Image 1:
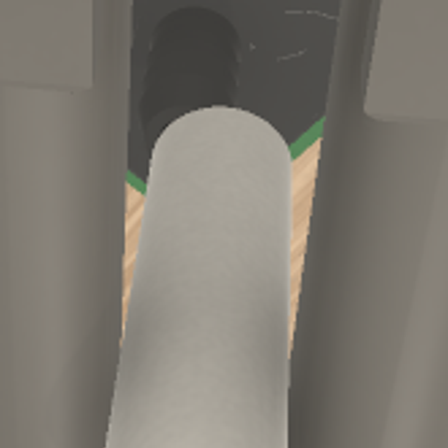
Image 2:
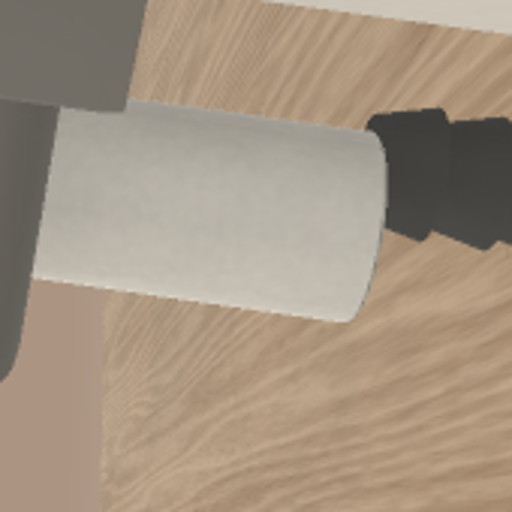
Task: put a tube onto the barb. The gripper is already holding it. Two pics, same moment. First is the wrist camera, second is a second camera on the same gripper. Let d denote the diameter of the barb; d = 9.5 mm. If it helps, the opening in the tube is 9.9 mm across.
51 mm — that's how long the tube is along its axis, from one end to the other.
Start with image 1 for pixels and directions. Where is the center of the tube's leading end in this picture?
[221, 167]

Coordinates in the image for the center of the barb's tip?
[183, 140]

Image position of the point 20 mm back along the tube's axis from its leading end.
[210, 296]

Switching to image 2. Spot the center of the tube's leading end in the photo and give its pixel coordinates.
[360, 227]

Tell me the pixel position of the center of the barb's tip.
[367, 166]

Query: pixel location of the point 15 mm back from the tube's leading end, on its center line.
[145, 197]

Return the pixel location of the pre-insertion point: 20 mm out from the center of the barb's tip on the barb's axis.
[84, 126]

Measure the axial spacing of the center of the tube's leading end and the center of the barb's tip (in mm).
0 mm

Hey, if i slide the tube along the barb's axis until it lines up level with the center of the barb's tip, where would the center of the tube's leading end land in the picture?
[362, 228]

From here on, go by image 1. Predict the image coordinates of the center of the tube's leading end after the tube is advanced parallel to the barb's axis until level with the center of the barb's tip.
[221, 166]

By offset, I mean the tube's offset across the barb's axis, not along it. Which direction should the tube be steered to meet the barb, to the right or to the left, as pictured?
It should be steered to the left.

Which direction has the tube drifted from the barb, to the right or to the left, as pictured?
It has drifted to the right.

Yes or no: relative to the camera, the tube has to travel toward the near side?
Yes

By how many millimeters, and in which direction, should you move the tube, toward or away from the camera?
2 mm toward the camera
